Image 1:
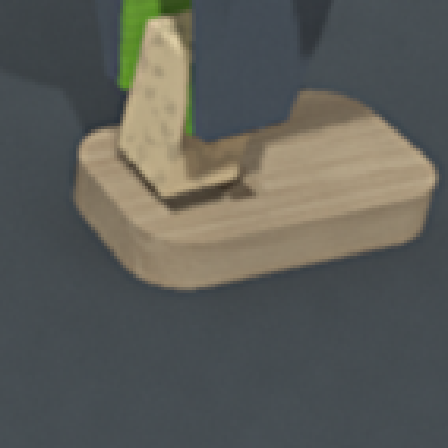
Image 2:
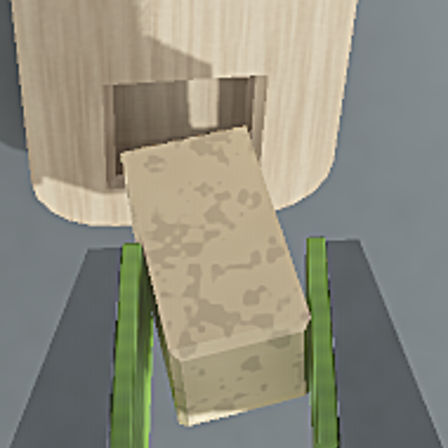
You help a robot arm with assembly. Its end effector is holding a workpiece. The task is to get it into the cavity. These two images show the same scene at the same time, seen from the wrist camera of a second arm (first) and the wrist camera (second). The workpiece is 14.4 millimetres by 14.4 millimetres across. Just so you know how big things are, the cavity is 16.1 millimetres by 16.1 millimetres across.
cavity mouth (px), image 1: [193, 174]
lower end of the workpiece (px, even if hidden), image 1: [174, 165]
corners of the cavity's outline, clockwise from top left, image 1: [129, 158], [211, 141], [259, 191], [174, 208]
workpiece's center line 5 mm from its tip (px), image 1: [181, 142]
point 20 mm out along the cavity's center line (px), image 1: [210, 74]
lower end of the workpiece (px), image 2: [186, 173]
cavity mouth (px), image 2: [184, 134]
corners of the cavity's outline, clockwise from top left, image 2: [113, 91], [257, 82], [250, 173], [116, 182]
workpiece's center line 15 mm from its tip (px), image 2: [216, 277]
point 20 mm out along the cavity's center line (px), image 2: [202, 278]
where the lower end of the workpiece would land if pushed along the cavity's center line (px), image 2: [184, 156]
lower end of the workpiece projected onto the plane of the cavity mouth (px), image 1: [172, 178]

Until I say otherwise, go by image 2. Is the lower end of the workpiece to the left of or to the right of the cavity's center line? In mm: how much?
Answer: 0 mm

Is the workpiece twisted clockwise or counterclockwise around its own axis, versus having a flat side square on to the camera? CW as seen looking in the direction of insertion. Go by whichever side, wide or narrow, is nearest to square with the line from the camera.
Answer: clockwise

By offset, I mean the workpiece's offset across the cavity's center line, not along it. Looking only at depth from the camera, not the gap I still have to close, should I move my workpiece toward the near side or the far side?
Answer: Toward the near side.

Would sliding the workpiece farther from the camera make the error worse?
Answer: Yes

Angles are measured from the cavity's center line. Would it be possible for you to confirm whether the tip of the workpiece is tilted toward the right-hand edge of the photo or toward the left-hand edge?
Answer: It is tilted toward the left-hand edge.

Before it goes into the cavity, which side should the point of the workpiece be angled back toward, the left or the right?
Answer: It should be angled back toward the right.

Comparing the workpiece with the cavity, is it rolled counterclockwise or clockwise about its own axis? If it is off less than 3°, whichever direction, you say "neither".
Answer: counterclockwise

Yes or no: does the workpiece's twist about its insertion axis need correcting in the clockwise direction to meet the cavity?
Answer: Yes

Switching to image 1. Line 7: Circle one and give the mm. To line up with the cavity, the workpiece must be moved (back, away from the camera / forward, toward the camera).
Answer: Back, away from the camera, 2 mm

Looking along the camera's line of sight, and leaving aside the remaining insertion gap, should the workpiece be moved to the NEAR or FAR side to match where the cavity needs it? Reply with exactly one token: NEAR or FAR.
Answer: FAR

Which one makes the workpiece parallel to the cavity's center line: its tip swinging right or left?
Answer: right

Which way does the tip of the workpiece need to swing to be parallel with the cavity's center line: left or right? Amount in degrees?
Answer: 5.0° right

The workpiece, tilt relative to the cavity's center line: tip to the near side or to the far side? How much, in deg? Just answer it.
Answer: 5.1° to the far side
